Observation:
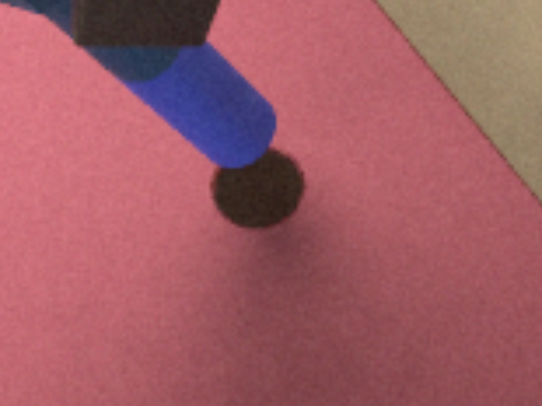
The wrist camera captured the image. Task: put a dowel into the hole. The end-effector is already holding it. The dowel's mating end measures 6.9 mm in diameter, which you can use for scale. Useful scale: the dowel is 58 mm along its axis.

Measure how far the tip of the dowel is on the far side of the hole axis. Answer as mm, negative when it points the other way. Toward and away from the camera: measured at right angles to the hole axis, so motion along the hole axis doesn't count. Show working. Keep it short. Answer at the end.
Bottom at (239, 130), hole at (257, 185)
Gap along the axis ≈ 8.4 mm
Pushed straight in, it lands at (249, 168)
Its miss has a component of 18.1 px to the far side
Scale that way ≈ 10.73 px/mm
Offset = 18.1 / 10.73 = 1.7 mm
Answer: 1.7

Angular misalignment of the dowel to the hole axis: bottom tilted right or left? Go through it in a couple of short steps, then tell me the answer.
Bottom at (239, 130)
10 mm back along its center line: (189, 84)
If it were straight, that would be at (225, 80)
The difference has a component of 35.9 px left
At about 12.72 px/mm, that's 35.9 / 12.72 = 2.8 mm
Its tail end leans asin(2.8 / 10) = 16° that way, so its bottom points right
Answer: right

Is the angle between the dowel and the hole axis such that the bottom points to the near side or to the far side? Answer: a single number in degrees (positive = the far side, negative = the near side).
-4
